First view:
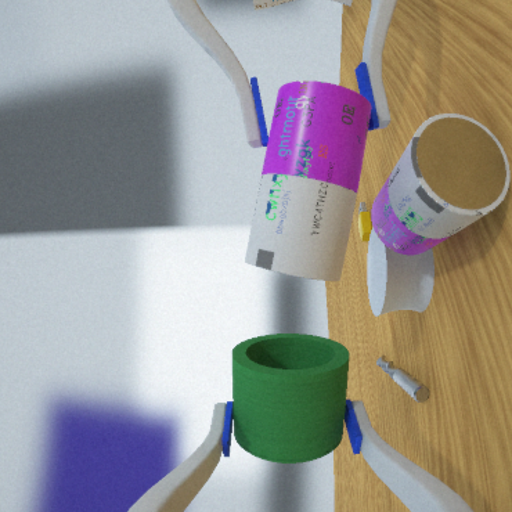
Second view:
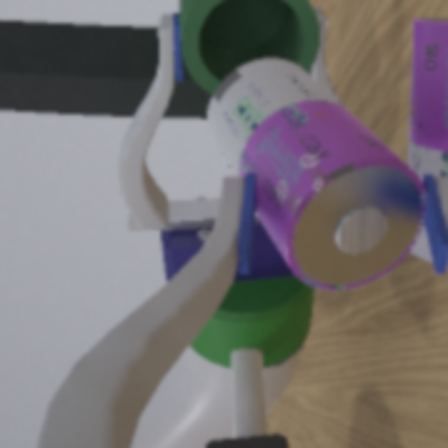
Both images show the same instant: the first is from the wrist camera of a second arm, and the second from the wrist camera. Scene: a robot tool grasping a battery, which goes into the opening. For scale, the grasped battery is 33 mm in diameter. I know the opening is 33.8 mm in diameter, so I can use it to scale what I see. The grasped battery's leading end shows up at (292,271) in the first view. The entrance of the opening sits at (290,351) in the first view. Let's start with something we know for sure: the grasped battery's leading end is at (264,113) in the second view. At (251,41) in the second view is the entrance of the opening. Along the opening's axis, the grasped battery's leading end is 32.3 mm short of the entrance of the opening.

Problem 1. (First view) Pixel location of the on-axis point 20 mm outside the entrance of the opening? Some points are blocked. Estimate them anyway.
(291,300)
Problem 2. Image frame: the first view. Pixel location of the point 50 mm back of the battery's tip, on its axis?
(319,128)
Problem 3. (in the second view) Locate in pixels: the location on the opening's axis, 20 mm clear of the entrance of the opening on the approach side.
(260,68)
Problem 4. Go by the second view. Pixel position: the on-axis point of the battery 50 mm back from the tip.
(338,202)
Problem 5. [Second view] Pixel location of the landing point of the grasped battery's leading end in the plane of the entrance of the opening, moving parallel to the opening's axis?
(250,66)
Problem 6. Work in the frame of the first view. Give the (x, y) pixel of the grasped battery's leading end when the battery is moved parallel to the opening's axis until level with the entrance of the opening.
(290,360)
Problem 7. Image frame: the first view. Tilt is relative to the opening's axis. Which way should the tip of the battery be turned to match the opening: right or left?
Right
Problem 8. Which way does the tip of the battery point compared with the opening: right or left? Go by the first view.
Left
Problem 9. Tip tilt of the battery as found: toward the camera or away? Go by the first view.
As found, the tip is tilted 4° toward the camera.
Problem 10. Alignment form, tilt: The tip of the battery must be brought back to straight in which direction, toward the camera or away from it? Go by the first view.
The tip must be brought back 4° away from the camera.
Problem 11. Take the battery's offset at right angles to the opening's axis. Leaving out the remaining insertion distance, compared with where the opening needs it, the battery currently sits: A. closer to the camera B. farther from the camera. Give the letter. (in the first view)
A
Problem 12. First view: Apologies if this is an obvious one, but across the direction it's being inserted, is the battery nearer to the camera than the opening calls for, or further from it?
nearer
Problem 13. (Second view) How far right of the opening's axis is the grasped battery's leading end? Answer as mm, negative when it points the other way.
-3
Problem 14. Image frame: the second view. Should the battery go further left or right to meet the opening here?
right
